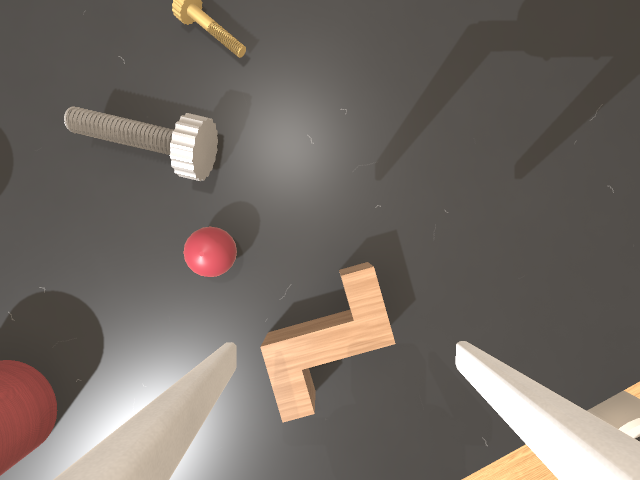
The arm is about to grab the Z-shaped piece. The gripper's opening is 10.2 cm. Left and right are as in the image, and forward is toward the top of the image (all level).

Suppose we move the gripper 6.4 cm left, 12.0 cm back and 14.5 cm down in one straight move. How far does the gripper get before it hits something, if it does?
About 17.6 cm

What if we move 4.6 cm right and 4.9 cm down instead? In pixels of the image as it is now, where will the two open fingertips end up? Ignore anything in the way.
[332, 325] and [499, 324]

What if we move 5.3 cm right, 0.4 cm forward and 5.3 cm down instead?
[343, 317] and [508, 316]

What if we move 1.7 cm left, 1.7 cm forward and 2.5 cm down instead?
[216, 307] and [406, 306]

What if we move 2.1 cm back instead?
[236, 399] and [455, 398]

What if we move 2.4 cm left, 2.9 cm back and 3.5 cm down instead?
[211, 382] and [388, 381]

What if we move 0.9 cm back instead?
[236, 375] and [455, 374]

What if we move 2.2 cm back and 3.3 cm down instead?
[251, 372] and [431, 371]
